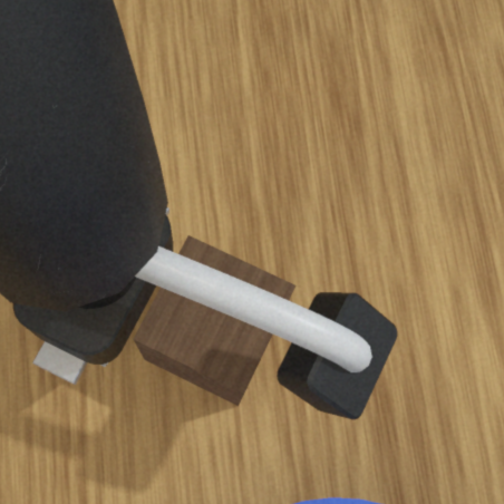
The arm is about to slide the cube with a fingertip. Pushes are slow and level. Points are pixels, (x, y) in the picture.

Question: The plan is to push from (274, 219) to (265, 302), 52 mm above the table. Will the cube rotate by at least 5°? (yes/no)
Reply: yes
